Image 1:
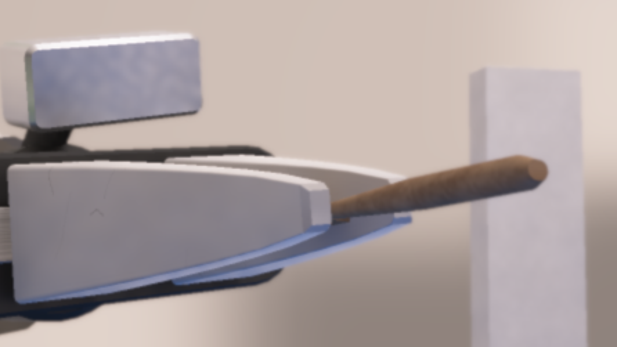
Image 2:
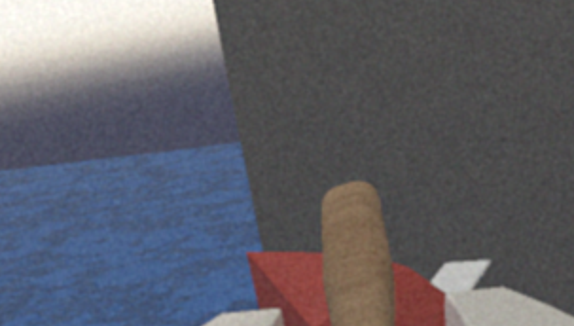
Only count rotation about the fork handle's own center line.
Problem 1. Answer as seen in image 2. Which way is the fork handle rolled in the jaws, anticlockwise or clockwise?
anticlockwise
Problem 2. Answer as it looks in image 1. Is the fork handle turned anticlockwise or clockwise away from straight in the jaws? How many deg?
11° clockwise
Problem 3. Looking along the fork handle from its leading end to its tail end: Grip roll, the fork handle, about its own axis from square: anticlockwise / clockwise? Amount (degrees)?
11° clockwise
